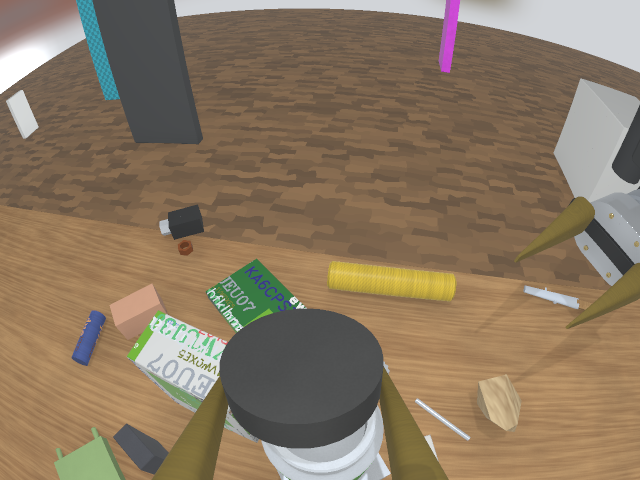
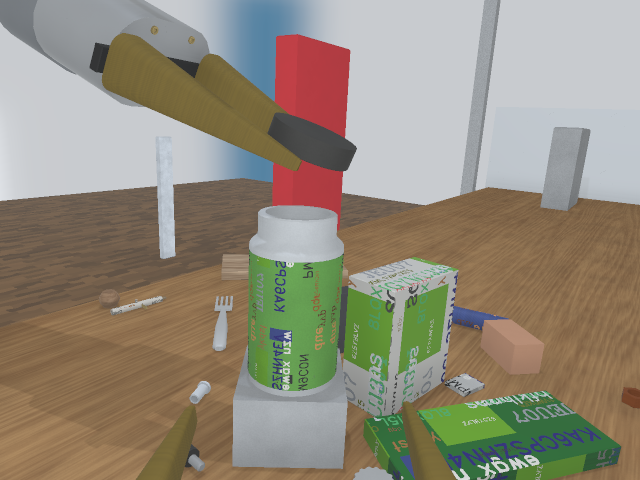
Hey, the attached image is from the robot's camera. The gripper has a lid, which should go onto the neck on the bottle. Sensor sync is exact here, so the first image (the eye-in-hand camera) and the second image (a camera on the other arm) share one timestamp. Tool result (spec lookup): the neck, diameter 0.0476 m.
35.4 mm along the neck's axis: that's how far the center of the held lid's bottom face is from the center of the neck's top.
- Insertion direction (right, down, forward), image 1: [0.02, 0.67, 0.74]
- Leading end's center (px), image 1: (303, 384)
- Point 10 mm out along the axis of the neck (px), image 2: (298, 195)
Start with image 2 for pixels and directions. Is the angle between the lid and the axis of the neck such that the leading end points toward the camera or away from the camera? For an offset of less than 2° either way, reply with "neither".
Away
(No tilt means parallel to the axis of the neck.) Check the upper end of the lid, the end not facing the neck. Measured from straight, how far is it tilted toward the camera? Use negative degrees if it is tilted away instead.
9.0°
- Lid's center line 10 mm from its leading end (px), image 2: (314, 136)
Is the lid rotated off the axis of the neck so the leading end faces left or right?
Left
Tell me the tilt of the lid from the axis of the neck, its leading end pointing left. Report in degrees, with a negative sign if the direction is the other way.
19.5
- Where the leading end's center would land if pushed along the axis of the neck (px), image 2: (305, 211)
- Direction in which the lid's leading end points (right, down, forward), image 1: [0.03, 0.90, 0.44]
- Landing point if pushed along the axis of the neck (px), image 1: (308, 412)
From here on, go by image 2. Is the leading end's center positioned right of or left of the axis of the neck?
Right
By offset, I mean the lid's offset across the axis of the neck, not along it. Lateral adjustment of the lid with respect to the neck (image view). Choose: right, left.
Left
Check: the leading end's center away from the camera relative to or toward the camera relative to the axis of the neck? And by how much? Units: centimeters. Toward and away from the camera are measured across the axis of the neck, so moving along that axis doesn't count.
Away, 0.37 cm
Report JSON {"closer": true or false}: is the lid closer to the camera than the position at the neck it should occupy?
{"closer": false}
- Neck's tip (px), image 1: (320, 417)
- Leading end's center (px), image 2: (307, 151)
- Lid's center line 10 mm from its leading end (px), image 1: (301, 364)
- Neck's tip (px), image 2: (298, 212)
